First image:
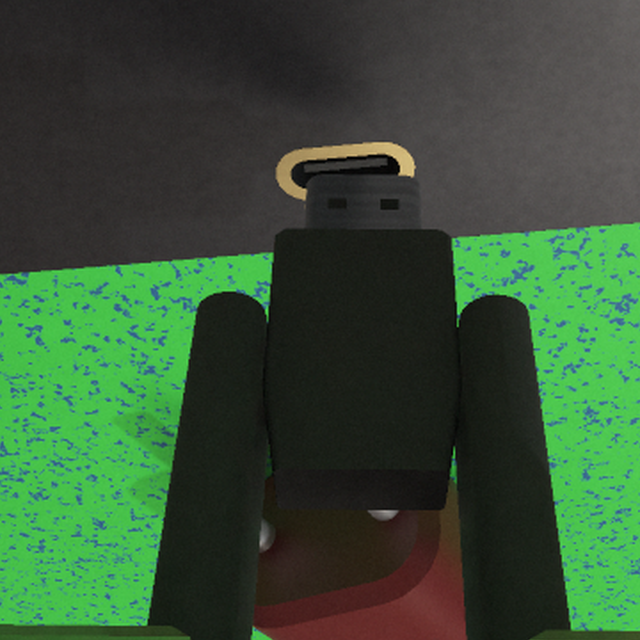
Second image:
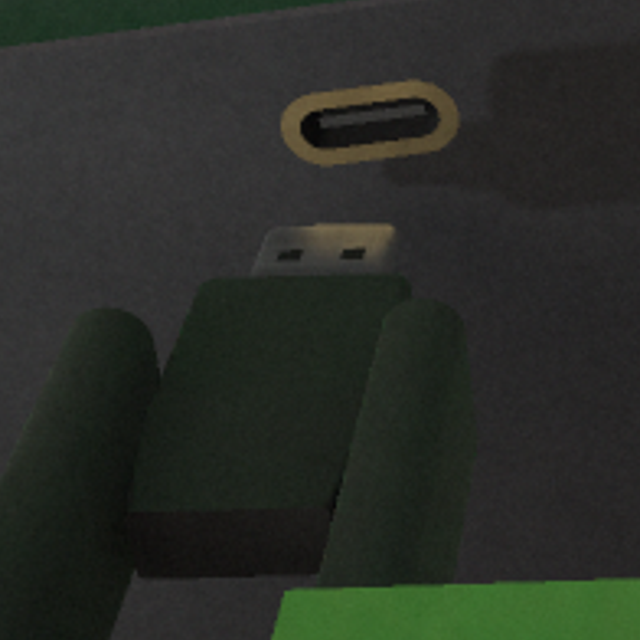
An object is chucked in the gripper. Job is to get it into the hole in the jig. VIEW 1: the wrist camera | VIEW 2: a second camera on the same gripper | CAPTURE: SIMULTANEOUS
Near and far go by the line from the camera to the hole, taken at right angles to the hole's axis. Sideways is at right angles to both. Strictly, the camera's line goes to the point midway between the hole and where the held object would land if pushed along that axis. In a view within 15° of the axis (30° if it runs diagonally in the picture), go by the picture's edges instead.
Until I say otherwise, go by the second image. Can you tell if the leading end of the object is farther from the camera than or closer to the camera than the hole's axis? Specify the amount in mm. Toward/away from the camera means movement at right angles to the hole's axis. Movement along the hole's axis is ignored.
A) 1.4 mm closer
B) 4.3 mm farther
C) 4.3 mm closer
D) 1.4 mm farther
B

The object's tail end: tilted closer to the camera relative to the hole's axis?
yes

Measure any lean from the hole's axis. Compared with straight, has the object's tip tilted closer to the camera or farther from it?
Farther from the camera.

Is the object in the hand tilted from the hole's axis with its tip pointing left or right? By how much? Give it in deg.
right, 1°

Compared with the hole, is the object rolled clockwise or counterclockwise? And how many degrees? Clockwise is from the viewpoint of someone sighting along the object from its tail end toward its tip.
clockwise, 7°
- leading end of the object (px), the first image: (363, 185)
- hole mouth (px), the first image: (345, 171)
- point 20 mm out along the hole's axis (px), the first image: (339, 360)
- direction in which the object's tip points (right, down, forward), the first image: [0.00, -0.74, 0.67]
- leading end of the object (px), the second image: (334, 240)
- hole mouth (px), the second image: (370, 123)
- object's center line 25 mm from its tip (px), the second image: (237, 531)
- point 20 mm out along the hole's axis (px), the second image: (307, 329)
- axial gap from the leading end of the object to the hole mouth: 6.6 mm
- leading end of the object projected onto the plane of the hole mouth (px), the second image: (353, 177)
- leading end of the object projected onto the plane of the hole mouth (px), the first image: (364, 130)

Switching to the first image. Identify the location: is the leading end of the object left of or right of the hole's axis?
right

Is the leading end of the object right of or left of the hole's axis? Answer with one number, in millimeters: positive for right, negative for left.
1.4
